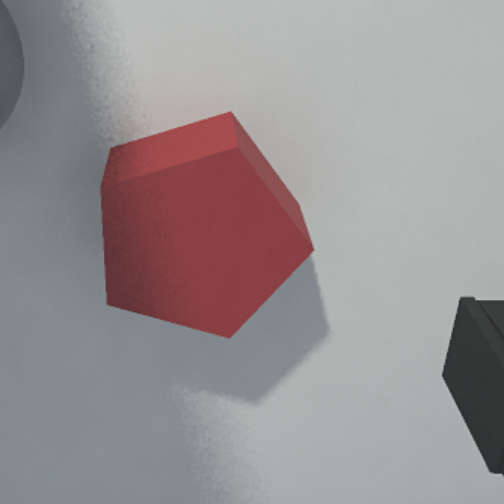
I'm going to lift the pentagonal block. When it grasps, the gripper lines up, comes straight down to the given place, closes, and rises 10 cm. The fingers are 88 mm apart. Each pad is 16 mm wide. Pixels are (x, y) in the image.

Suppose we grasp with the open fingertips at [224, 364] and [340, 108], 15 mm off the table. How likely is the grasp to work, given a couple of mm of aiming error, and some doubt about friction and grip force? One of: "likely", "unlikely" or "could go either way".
could go either way
